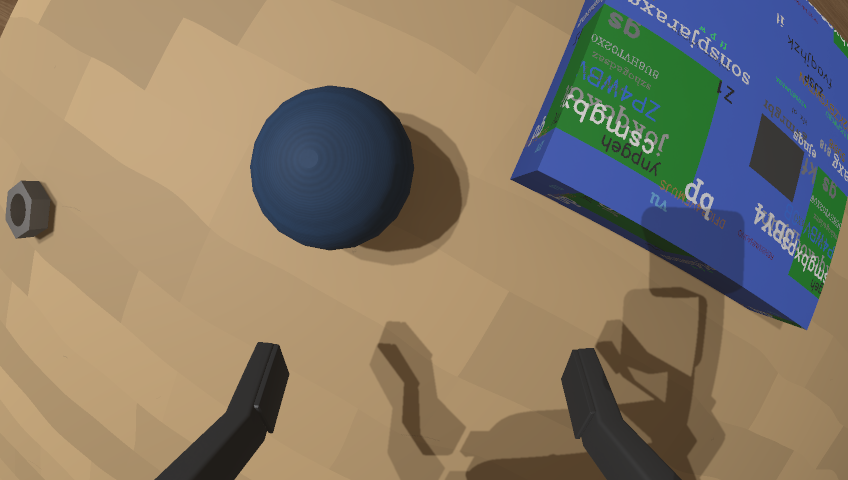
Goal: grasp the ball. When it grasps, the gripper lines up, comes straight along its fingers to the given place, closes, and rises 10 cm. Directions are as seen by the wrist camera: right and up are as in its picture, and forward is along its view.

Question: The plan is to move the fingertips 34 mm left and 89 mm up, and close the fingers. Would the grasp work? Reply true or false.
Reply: false

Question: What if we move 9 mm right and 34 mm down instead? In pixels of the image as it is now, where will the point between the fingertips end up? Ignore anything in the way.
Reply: (451, 457)

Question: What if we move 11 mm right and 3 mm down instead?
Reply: (458, 376)
